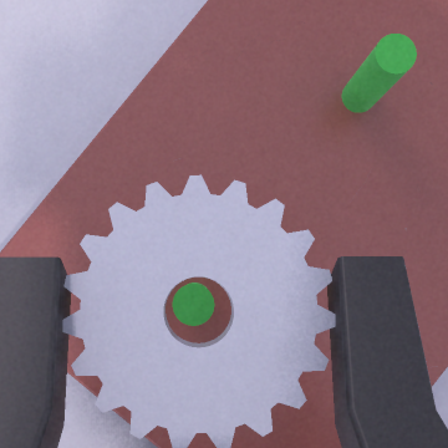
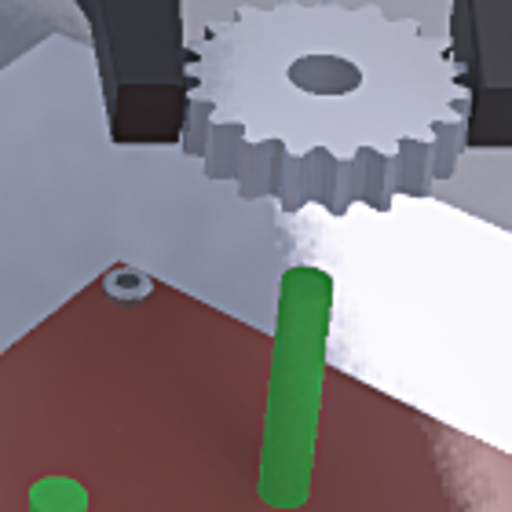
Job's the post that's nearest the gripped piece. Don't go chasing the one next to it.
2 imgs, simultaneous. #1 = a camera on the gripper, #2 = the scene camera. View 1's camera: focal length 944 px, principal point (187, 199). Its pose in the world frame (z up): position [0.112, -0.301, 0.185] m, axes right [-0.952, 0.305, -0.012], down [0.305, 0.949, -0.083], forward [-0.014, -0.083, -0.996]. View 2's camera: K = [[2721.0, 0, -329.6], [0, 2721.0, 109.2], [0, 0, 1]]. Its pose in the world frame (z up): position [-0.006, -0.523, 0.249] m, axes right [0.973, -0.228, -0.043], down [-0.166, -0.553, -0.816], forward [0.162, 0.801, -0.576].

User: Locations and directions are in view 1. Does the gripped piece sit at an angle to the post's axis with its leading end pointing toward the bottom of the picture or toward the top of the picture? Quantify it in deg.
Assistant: 0°
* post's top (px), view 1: (193, 304)
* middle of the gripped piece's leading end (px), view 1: (198, 309)
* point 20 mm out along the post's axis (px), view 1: (192, 309)
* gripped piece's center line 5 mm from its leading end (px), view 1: (198, 311)
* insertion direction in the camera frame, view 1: [0.01, 0.08, 1.00]
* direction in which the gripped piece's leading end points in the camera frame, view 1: [0.01, 0.09, 1.00]
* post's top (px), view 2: (307, 282)
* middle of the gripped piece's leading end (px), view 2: (318, 130)
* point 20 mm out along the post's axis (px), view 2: (324, 142)
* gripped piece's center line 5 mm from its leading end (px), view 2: (322, 94)
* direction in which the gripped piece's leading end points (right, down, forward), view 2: [0.05, 0.81, 0.58]
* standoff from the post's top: 0.022 m
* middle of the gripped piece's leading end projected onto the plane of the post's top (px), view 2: (301, 281)
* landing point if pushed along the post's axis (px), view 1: (198, 304)
